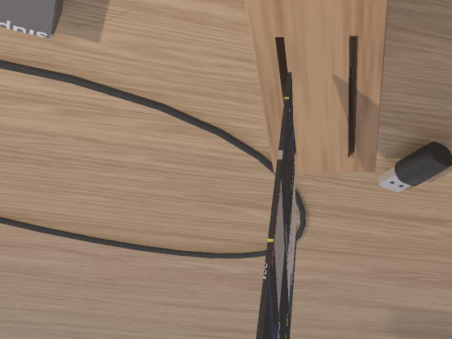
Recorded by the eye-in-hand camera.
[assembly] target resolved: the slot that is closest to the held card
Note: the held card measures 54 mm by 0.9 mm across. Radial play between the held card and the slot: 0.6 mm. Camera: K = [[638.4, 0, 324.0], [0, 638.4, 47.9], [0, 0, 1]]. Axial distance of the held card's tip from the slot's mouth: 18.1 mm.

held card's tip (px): (292, 162)
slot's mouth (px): (287, 105)
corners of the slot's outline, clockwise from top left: (275, 38), (283, 37), (297, 157), (290, 157)
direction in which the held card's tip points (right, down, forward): [0.02, -0.54, 0.84]
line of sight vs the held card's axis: 43.3°
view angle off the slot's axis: 55.3°
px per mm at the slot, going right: 3.8
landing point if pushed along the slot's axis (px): (294, 101)
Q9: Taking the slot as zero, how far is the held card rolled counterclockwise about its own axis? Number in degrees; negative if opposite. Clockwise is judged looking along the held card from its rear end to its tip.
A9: -1.3
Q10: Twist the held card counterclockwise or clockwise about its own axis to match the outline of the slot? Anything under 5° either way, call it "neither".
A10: neither
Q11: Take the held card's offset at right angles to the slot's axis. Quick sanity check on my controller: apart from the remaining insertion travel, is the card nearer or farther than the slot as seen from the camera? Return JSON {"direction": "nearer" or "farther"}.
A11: {"direction": "nearer"}
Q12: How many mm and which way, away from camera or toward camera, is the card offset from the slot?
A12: 2 mm toward the camera.
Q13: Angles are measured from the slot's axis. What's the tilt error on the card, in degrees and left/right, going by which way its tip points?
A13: 2.3° right
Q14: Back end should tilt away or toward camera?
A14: away
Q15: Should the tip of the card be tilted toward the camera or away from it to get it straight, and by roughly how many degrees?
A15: Toward the camera, 17.0°
